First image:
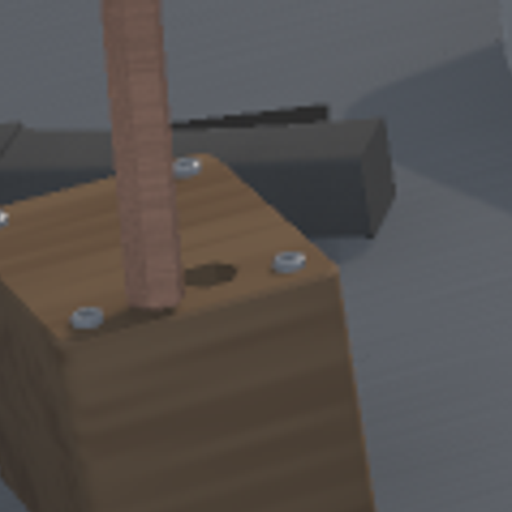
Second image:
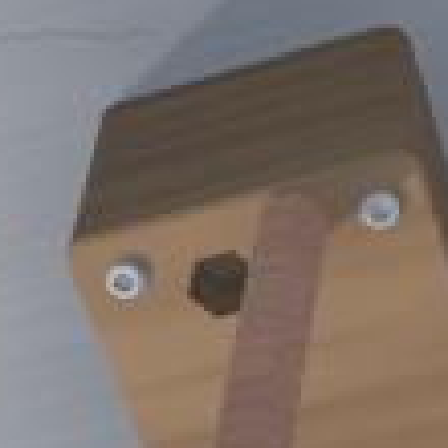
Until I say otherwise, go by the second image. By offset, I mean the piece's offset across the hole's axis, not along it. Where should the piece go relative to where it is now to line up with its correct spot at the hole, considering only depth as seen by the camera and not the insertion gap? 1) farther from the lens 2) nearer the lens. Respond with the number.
1
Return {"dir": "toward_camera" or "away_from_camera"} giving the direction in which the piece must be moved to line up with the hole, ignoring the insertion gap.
{"dir": "away_from_camera"}
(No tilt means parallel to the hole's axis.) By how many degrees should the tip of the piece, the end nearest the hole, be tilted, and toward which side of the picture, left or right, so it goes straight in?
4° to the left
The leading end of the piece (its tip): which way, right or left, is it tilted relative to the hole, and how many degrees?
Right, 4°
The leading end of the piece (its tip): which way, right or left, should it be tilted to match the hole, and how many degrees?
Left, 4°
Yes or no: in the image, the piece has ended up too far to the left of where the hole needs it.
No
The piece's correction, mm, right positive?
-6.6 mm
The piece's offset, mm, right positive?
6.6 mm
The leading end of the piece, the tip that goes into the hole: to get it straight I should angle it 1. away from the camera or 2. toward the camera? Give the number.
1
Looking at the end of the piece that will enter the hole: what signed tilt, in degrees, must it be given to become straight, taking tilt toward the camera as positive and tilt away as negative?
-9°
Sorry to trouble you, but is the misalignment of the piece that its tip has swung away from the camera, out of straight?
No
